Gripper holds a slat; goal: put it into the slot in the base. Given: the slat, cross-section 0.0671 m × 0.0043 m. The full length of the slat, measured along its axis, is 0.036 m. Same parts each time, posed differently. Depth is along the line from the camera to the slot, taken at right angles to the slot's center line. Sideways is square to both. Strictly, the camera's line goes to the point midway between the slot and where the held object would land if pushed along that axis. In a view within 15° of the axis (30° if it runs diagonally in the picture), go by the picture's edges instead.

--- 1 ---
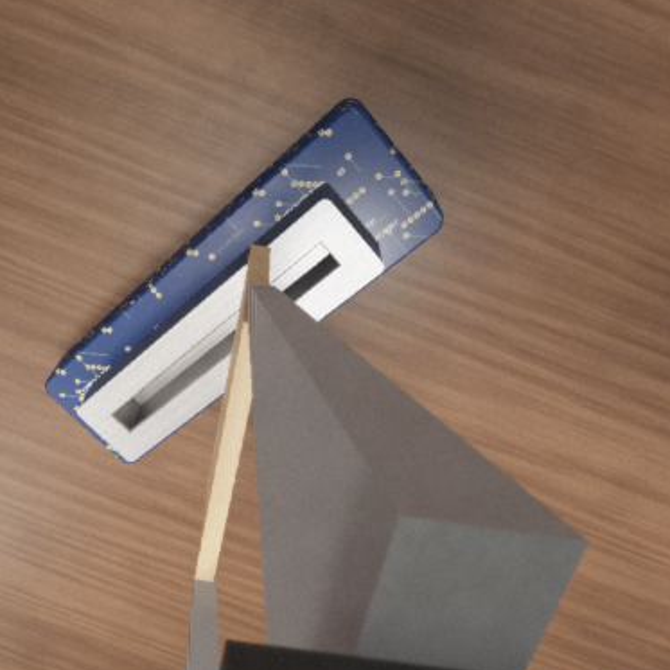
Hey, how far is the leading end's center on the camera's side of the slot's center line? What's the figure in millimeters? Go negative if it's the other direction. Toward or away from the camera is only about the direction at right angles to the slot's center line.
-4.5

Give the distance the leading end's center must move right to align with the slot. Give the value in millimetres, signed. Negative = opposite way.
-6.4

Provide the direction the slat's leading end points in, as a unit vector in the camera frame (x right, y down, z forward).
[0.12, -0.58, 0.80]

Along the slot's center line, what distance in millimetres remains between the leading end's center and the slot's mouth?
4.3 mm

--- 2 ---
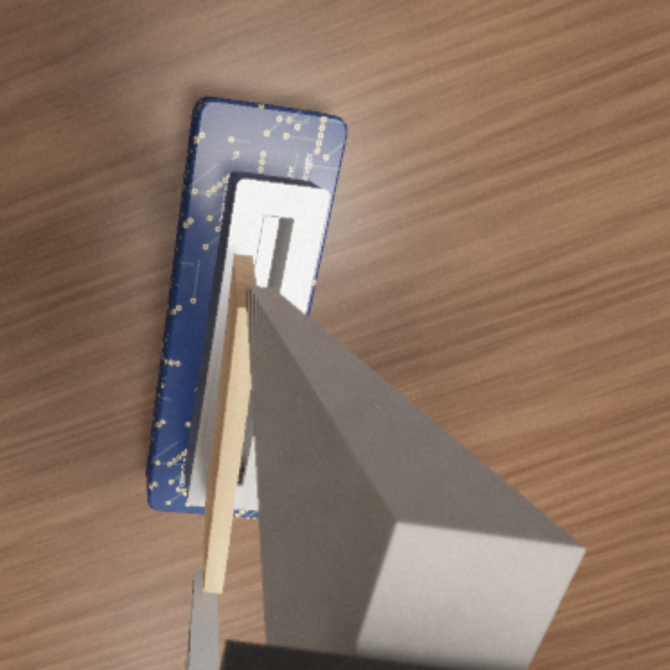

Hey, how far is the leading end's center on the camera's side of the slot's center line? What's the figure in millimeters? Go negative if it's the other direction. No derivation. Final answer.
-3.1

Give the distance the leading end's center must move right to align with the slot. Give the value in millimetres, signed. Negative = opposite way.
8.2

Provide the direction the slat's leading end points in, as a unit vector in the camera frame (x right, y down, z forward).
[0.05, -0.48, 0.88]

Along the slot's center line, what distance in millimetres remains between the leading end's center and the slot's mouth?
3.1 mm

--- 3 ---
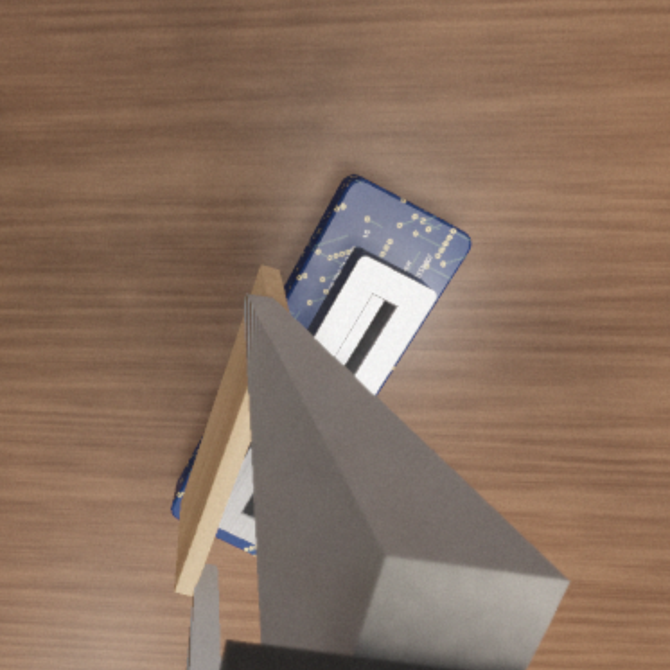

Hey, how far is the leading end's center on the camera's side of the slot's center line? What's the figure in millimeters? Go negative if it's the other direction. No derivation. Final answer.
11.6

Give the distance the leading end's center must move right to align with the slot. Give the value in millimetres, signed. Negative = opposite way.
22.1

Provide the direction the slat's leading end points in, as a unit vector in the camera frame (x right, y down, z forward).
[0.05, -0.48, 0.88]

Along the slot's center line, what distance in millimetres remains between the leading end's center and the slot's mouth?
13.5 mm

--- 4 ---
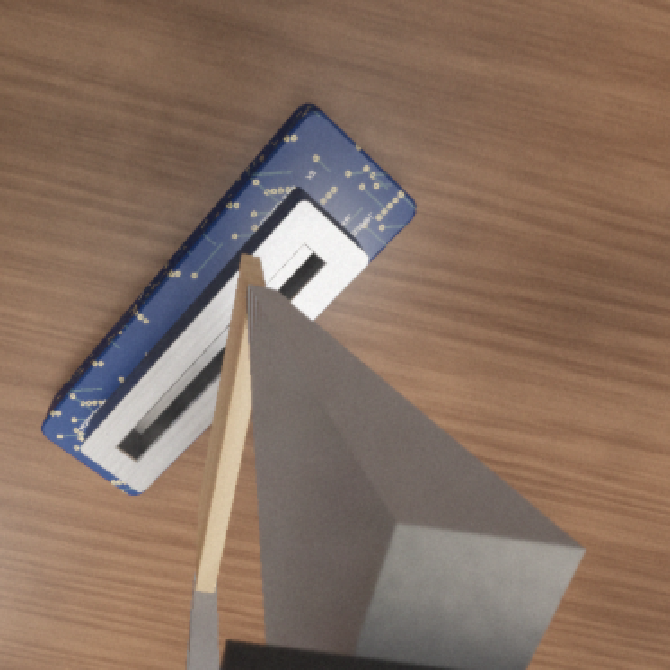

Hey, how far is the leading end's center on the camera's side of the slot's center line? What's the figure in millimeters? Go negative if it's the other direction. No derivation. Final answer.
-6.4

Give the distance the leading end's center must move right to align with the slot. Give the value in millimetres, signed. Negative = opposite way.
-3.2

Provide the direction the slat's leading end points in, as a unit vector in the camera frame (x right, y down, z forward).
[0.05, -0.48, 0.88]

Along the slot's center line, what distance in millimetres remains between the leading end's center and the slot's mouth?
2.1 mm

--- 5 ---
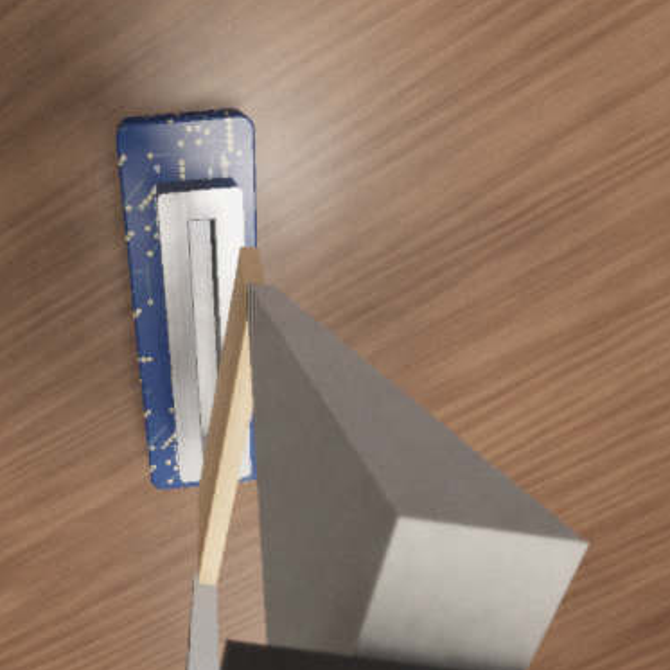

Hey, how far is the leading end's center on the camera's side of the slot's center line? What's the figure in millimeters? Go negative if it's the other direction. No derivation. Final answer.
1.7

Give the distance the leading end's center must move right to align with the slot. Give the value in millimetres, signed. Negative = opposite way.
-2.3

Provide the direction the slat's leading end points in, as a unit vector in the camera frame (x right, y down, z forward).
[0.03, -0.56, 0.83]

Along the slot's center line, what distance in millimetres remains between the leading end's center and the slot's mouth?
24.9 mm
